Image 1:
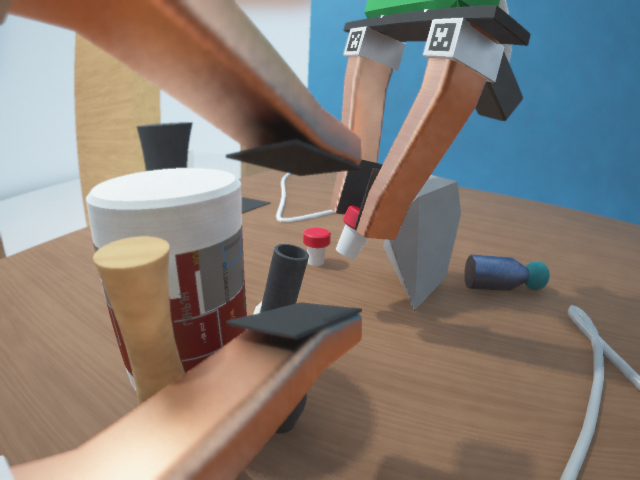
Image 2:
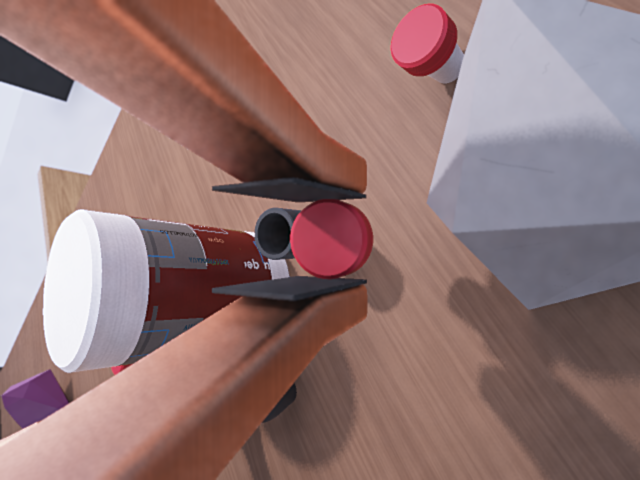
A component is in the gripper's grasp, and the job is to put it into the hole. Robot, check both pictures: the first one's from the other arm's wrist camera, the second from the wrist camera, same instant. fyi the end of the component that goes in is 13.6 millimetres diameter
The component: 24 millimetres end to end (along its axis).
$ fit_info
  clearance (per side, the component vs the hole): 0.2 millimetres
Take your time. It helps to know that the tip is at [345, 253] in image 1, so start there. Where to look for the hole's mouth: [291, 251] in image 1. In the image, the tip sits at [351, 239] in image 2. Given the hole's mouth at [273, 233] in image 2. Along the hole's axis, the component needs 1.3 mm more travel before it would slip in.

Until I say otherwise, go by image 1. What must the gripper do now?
Tilt the component's tail end 10° left and 7° towards the camera, pivoting on its tip. Shift the component 26 mm left and 13 mm towards the camera. Then guide it straight in.
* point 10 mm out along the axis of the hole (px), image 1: [296, 232]
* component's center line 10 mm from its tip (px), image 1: [354, 236]
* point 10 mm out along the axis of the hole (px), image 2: [253, 233]
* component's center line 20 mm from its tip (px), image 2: [330, 239]
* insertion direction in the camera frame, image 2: [0.52, 0.00, 0.86]
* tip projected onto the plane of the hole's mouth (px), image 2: [353, 239]
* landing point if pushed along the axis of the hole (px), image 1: [345, 255]
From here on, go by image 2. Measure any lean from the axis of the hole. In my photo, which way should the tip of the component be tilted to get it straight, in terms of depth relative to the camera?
Toward the camera
